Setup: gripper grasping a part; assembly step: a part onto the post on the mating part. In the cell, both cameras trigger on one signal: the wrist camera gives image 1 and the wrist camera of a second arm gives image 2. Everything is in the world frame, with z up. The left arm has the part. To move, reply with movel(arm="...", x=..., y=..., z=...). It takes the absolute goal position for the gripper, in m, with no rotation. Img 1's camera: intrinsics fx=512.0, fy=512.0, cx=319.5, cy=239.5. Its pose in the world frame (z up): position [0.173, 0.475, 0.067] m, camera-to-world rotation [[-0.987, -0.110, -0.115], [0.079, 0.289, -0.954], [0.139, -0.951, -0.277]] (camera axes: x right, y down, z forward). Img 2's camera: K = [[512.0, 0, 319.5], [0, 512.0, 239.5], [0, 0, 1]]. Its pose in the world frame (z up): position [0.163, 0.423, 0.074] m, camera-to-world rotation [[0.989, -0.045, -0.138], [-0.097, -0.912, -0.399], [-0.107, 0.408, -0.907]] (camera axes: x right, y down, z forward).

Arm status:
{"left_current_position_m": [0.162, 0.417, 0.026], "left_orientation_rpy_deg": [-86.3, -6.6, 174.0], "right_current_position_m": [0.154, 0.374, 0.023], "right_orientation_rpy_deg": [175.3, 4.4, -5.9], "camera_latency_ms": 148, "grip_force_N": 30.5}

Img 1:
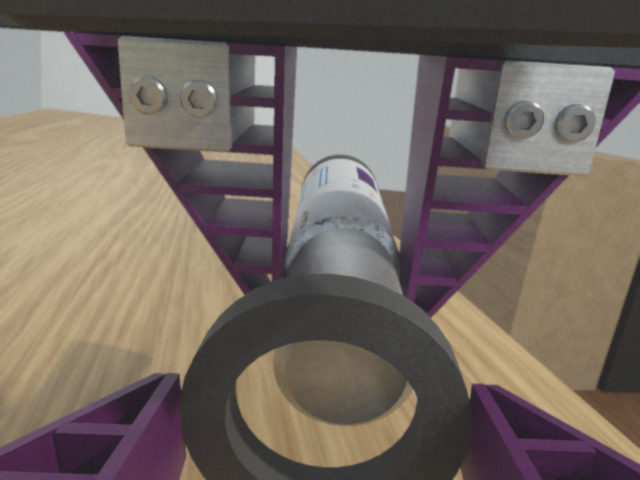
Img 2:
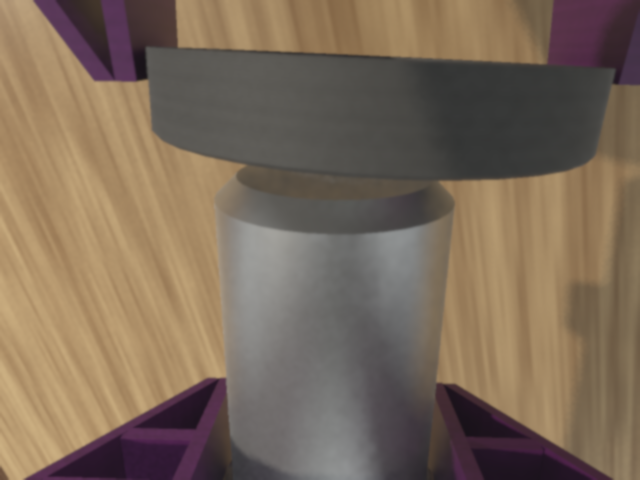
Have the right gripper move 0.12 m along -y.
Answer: movel(arm="right", x=0.154, y=0.254, z=0.023)

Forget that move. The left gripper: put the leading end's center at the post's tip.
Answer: movel(arm="left", x=0.159, y=0.414, z=0.028)
